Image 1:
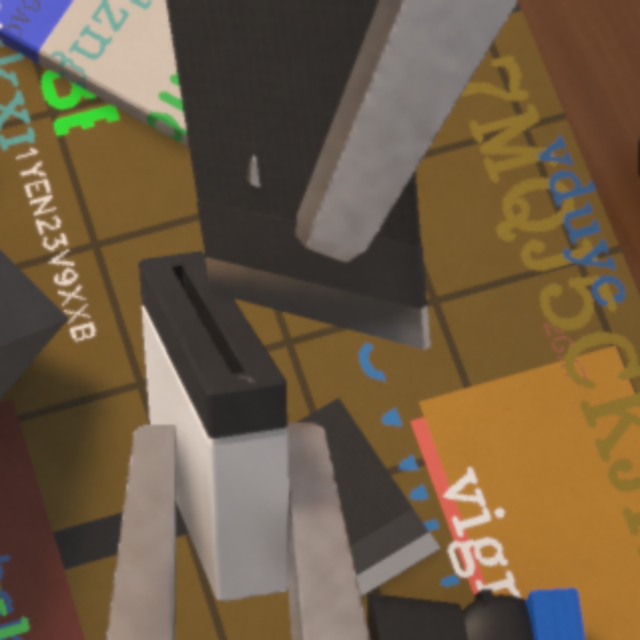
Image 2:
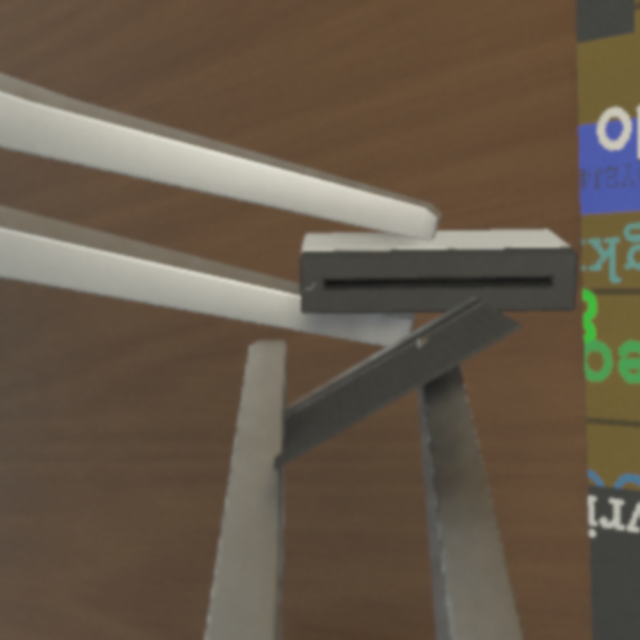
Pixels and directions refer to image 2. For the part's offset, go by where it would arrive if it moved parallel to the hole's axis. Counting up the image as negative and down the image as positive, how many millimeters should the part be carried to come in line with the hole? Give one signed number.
-9 mm

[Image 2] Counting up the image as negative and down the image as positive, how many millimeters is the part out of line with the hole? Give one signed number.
+9 mm

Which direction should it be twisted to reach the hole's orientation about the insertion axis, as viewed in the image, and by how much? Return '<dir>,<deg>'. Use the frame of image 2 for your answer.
clockwise,30

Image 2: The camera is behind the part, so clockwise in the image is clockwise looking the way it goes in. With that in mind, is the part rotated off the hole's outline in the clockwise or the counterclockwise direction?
It's rotated off in the counterclockwise direction.

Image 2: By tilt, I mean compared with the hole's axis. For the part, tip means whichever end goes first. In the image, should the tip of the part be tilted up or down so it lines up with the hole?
up

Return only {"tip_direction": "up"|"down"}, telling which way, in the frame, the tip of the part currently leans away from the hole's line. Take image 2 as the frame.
{"tip_direction": "down"}

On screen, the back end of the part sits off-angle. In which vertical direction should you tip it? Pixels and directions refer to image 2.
Down

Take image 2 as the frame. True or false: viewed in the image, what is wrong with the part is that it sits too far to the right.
False

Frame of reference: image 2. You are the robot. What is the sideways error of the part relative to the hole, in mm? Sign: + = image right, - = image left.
-7 mm

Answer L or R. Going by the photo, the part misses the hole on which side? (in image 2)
L

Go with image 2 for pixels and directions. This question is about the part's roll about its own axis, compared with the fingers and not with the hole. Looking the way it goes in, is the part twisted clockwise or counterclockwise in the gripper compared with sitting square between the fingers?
It's twisted counterclockwise in the gripper.
